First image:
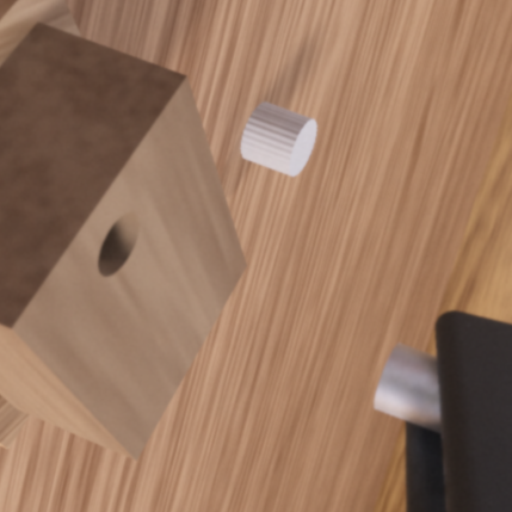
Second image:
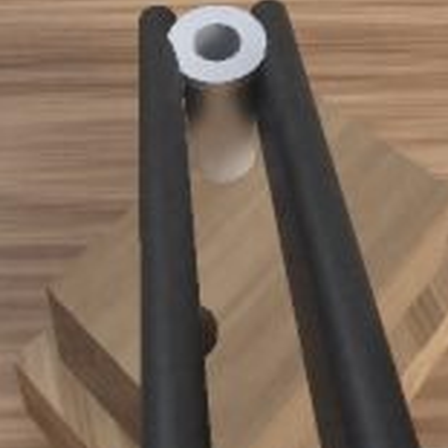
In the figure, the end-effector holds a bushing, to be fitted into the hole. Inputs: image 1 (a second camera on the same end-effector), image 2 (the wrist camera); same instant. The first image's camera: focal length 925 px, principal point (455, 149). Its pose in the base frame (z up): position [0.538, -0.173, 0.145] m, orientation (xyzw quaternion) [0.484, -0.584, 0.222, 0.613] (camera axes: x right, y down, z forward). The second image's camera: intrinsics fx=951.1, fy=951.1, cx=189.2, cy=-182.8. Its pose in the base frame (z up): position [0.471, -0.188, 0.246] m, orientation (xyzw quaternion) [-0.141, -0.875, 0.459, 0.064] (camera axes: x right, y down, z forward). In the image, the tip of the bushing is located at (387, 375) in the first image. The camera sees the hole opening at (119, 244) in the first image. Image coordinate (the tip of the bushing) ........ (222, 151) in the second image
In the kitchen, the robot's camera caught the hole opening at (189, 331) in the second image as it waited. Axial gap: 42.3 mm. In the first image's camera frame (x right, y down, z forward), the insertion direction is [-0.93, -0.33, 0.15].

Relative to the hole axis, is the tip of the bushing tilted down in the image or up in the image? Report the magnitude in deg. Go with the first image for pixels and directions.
2° down
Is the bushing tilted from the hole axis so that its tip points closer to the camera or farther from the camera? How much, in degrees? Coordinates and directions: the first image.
1° farther
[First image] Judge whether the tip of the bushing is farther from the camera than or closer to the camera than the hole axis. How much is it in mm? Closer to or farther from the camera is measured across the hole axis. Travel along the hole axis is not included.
6.3 mm farther
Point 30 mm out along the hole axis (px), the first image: (308, 319)
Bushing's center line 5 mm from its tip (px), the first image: (419, 387)
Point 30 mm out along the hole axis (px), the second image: (185, 228)
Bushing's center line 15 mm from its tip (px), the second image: (218, 84)
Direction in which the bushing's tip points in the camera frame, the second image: [0.05, 0.82, 0.58]
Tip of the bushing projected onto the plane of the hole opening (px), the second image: (221, 305)
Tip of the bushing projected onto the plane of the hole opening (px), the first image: (127, 270)
